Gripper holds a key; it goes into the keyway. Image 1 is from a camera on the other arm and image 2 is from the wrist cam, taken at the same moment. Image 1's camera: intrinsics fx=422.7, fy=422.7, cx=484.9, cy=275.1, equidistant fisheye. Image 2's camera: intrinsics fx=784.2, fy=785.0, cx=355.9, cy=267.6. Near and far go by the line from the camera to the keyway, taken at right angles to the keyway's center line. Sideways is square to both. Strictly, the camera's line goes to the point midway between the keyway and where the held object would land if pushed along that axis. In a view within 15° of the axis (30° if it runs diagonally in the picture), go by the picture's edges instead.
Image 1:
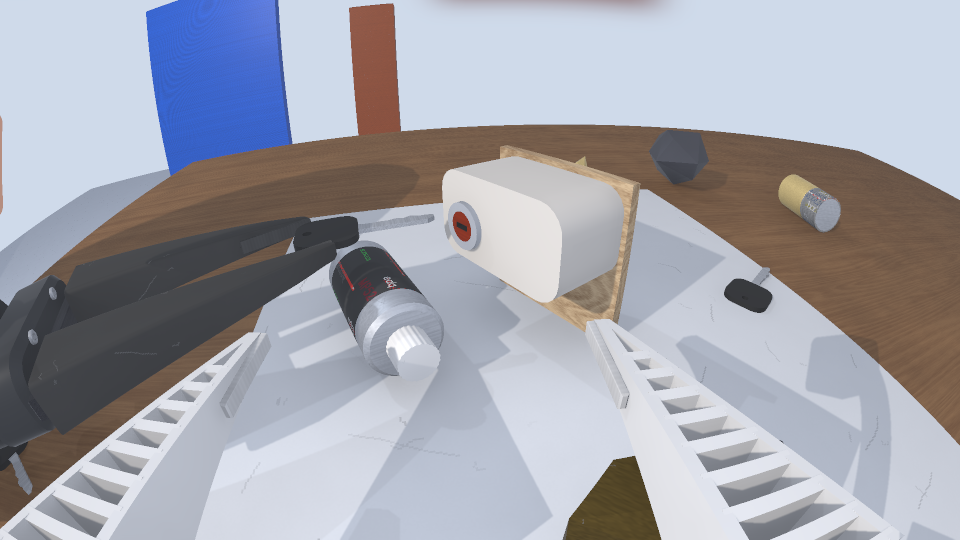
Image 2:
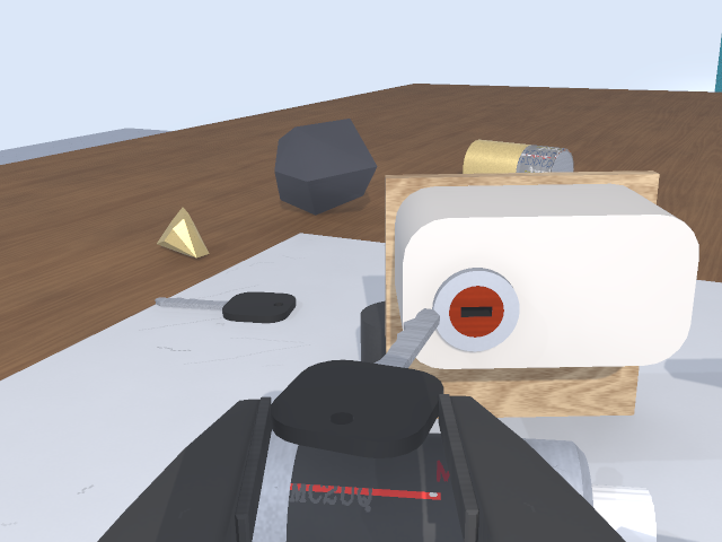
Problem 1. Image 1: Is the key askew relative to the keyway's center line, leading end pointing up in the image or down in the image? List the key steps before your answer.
Leading end at [433, 216]
50 mm back along its center line: [312, 236]
If it were straight, that would be at [317, 253]
The difference has a component of 19.7 px up in the image
At about 2.62 px/mm, that's 19.7 / 2.62 = 7.5 mm
Its back end leans asin(7.5 / 50) = 9° that way, so its leading end points down in the image
Final answer: Down
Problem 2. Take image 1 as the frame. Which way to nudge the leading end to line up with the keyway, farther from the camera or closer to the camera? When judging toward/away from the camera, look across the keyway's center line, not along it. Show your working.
Image 1: leading end at [433, 216], keyway at [461, 226]
Image 2: leading end at [428, 312], keyway at [476, 311]
Let g be the gap along the axis, d the offset away from image 1's camera, and s the offset downward in image 1
s ≈ -7.0 mm
In image 1 it looks 9.7 mm out along the axis: 0.85 g + 0.52 d + 0.01 s = 9.7
In image 2 it looks -9.7 mm across the axis (right is positive): -1.0 d + 0.05 s = -9.7
Solving: g = 5.8 mm, d = 9.4 mm
Final answer: Closer
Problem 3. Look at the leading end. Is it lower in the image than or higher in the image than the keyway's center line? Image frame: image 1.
Higher
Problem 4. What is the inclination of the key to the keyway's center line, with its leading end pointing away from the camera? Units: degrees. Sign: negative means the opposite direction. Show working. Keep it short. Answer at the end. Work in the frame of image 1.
If it were straight, the key would be seen about 62° from end-on
It's seen about 81° from end-on
Its back end leans 81 - 62 = 19° farther from the camera, so its leading end points closer to the camera
Final answer: -19
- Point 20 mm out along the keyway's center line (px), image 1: [418, 240]
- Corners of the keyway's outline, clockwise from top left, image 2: [461, 307], [492, 306], [491, 316], [460, 317]
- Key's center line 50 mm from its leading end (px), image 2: [346, 420]
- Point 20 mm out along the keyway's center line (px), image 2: [491, 347]
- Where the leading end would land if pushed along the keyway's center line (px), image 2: [426, 303]
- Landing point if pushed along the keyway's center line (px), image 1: [445, 213]
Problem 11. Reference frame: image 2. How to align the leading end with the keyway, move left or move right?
Right
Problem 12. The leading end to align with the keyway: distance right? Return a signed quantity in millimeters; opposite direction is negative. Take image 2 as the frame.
10.1
